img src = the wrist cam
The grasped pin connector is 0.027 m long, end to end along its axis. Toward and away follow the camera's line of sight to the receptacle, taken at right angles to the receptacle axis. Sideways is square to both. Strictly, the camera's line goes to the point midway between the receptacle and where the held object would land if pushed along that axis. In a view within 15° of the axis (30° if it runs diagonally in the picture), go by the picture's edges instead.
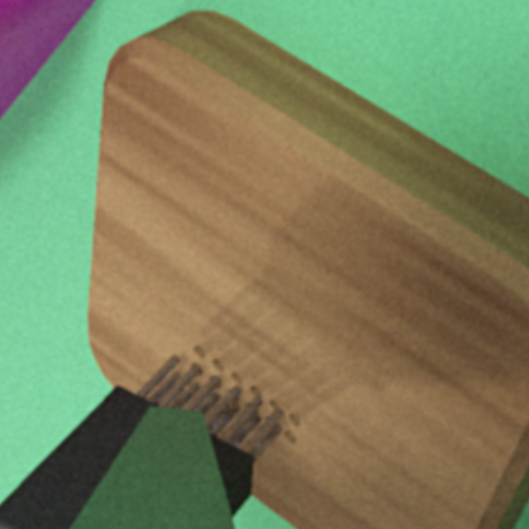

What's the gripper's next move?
Swing the grasped pin connector's tail end 8 degrees toward the top of the picture, pivoting on its tip. Turn it 5 degrees clockwise, as seen from its tail end. Move the grasped pin connector 1.2 mm toward the bottom of the picture and 0.7 mm toward the viewer. Then push it straight in.
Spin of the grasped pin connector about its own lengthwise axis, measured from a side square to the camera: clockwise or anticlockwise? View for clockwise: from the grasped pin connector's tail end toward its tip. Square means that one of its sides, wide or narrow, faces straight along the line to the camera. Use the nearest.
Anticlockwise
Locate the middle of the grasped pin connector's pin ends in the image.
(227, 392)
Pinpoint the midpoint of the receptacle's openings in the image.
(244, 394)
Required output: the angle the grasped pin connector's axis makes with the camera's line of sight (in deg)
55 degrees
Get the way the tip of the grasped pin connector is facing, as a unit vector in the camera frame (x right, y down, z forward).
[0.53, -0.64, 0.56]
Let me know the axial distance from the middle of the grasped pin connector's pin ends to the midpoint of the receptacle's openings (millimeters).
1.1 mm
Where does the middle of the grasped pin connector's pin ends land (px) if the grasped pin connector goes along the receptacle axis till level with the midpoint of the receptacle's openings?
(233, 387)
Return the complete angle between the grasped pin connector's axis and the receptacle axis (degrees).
8 degrees
